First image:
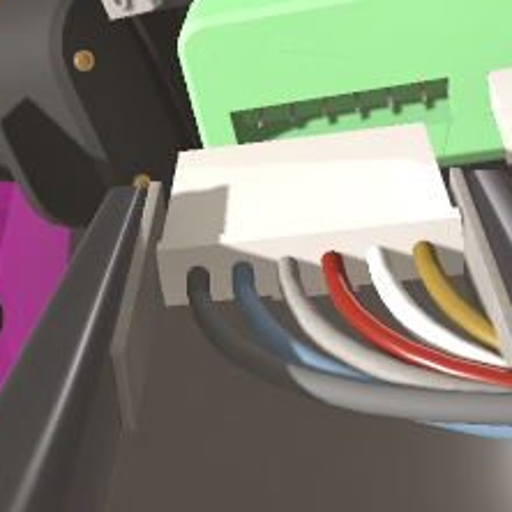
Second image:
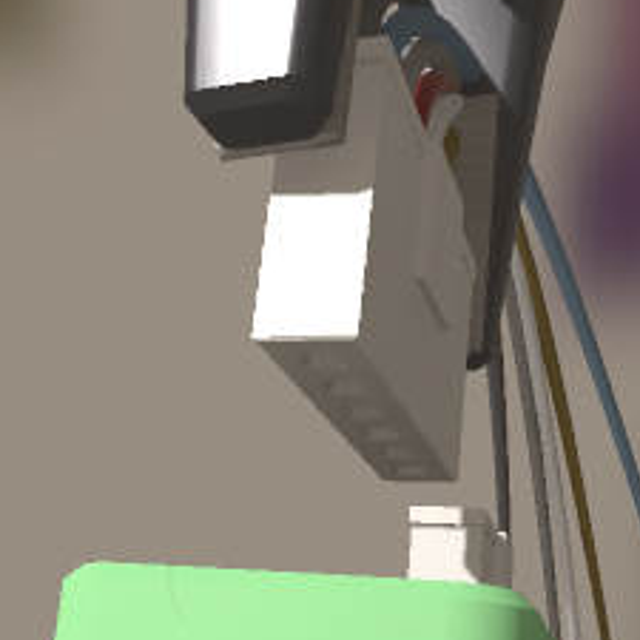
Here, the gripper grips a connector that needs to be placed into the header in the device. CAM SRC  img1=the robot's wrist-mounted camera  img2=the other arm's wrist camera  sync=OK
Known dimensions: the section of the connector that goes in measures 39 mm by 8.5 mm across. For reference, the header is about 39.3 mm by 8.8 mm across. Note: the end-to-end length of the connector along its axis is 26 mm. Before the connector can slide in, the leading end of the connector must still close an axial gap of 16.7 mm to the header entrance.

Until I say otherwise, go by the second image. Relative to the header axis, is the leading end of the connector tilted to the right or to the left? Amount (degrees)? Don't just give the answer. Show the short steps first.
Leading end at (372, 423)
20 mm back along its center line: (390, 229)
If it were straight, that would be at (388, 224)
The difference has a component of 2.4 px to the right
At about 10.34 px/mm, that's 2.4 / 10.34 = 0.2 mm
Its tail end leans asin(0.2 / 20) = 1° that way, so its leading end points to the left
So: left, 1°
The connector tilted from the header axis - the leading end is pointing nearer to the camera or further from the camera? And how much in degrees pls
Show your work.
Leading end at (372, 423)
20 mm back along its center line: (390, 229)
If it were straight, that would be at (388, 224)
The difference has a component of 4.4 px further from the camera
At about 4.65 px/mm, that's 4.4 / 4.65 = 0.9 mm
Its tail end leans asin(0.9 / 20) = 3° that way, so its leading end points nearer to the camera
So: nearer, 3°
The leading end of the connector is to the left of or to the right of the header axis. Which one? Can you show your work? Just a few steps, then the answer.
Leading end at (372, 423), header at (397, 614)
Gap along the axis ≈ 16.7 mm
Pushed straight in, it lands at (356, 604)
Its miss has a component of 41.4 px to the left
Scale that way ≈ 11.01 px/mm
Offset = 41.4 / 11.01 = 3.8 mm
So: left
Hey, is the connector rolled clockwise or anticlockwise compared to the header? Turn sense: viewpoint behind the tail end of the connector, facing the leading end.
clockwise
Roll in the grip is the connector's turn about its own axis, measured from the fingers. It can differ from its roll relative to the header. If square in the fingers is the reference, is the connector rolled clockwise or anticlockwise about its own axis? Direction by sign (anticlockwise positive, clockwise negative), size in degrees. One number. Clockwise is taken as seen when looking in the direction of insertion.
5
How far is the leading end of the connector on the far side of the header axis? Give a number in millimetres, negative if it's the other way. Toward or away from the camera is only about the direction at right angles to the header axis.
-5.4
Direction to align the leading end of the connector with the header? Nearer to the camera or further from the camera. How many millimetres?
further, 5.4 mm
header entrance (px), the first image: (341, 116)
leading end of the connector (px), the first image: (303, 159)
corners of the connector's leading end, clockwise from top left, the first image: (179, 151), (422, 121), (427, 167), (189, 195)
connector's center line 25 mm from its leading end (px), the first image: (309, 258)
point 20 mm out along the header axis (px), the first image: (344, 178)
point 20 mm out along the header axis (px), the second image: (413, 408)
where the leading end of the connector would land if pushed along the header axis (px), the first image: (305, 109)
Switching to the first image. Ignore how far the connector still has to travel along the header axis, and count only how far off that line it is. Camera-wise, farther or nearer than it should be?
Nearer
